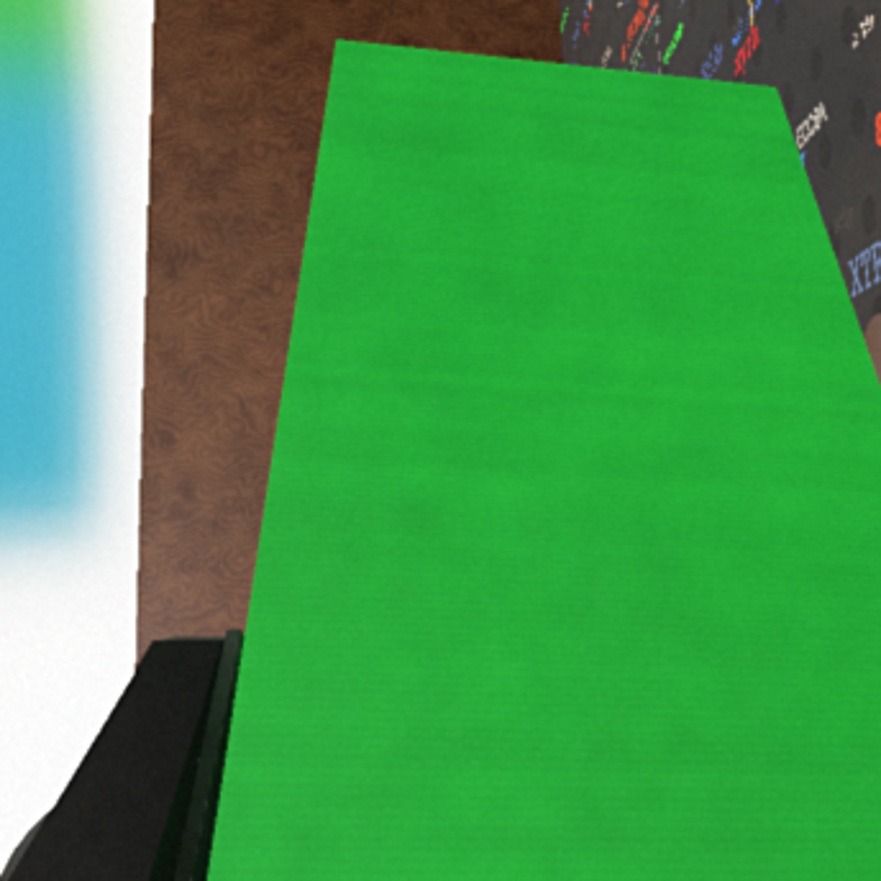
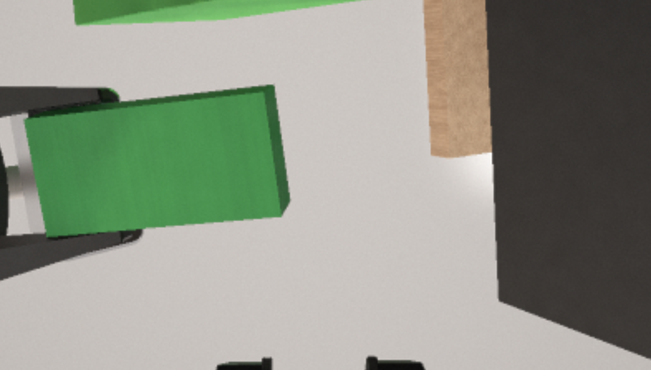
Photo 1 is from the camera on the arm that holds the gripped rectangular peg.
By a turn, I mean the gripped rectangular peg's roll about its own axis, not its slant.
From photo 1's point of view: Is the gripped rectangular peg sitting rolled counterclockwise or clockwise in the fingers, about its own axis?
clockwise

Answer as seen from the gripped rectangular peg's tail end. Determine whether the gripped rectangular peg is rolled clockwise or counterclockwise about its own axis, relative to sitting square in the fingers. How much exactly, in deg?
clockwise, 8°

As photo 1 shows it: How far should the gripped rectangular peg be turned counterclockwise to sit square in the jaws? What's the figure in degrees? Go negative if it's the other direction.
8

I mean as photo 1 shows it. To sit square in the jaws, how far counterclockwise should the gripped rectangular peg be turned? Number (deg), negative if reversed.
8
